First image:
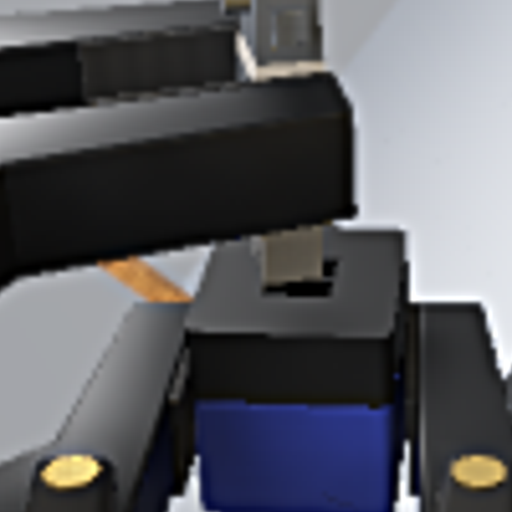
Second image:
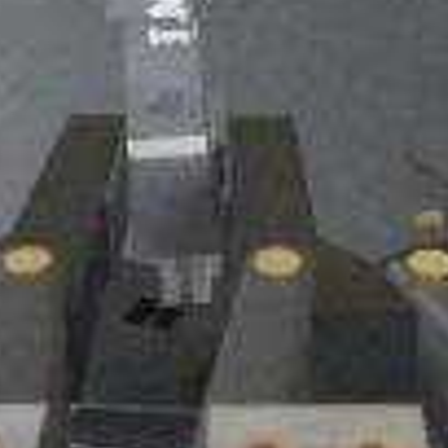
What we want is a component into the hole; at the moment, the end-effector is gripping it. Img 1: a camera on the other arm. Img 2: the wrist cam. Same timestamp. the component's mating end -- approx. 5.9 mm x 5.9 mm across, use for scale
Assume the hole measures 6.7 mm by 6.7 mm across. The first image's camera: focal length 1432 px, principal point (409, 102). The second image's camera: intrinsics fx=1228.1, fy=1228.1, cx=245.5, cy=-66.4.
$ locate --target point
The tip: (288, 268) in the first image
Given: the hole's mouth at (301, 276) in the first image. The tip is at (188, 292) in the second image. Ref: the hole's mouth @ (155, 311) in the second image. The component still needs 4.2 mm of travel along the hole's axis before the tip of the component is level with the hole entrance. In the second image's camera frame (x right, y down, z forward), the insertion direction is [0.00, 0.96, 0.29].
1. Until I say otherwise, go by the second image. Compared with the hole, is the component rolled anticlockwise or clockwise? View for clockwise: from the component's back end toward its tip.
anticlockwise
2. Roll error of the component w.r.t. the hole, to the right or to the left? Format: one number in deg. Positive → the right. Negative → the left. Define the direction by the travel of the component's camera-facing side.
20
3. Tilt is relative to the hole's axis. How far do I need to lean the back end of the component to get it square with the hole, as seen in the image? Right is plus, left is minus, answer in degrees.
4°
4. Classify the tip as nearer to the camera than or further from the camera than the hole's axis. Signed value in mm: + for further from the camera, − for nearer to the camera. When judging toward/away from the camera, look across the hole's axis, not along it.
-2.4
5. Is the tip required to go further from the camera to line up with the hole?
yes
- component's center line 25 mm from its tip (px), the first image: (279, 31)
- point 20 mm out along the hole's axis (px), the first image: (292, 104)
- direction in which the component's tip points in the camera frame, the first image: [0.00, 0.93, 0.36]
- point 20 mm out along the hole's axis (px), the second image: (151, 177)
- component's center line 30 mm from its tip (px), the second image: (167, 81)
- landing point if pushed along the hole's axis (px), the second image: (189, 320)
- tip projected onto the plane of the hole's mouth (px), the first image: (290, 303)
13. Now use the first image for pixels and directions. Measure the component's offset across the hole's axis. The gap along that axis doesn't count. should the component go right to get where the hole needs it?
yes
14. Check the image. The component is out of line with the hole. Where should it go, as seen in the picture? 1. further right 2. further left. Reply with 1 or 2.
1
